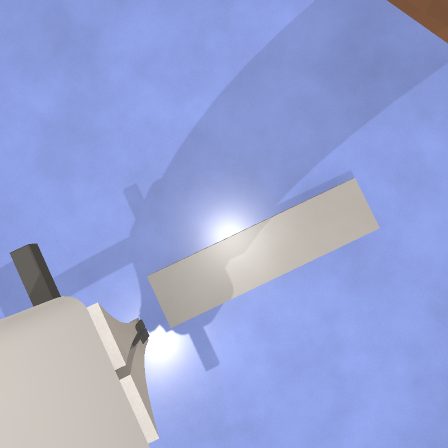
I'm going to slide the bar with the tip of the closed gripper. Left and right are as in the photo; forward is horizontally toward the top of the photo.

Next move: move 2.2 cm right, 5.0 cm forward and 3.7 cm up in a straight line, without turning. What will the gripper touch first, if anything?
Nothing
